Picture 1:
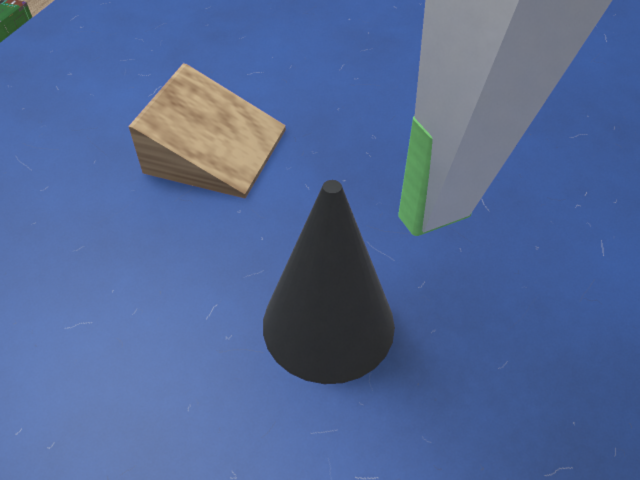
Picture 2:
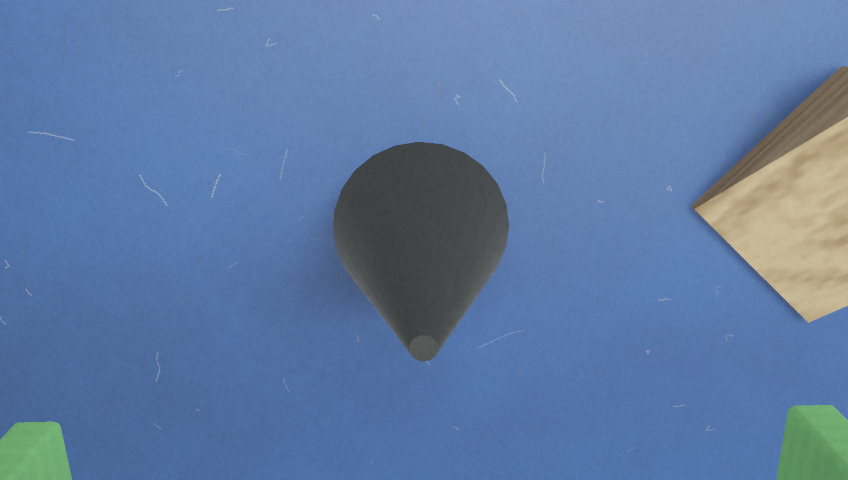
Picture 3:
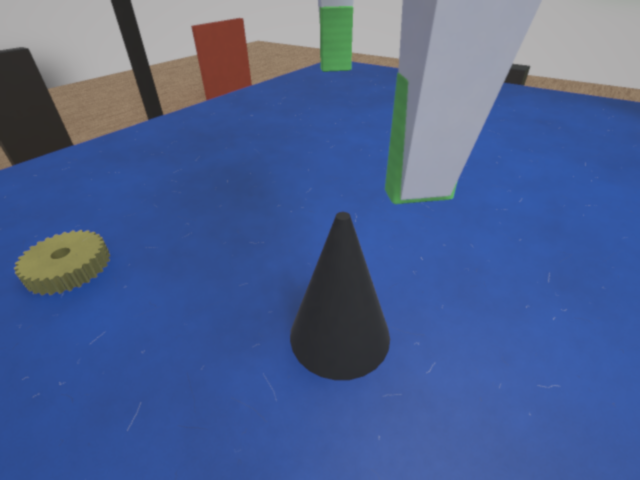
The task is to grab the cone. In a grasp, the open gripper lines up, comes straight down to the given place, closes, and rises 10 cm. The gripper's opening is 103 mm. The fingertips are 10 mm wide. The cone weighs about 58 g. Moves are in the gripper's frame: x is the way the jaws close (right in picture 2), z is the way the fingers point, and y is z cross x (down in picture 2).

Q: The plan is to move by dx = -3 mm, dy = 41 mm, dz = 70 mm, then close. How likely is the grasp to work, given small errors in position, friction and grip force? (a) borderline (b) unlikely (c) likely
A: b

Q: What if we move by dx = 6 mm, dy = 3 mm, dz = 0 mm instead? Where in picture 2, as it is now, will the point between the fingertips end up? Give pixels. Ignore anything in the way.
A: (467, 470)

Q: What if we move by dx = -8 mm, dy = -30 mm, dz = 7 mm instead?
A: (366, 240)

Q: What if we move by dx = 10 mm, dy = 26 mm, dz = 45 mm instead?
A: (470, 425)
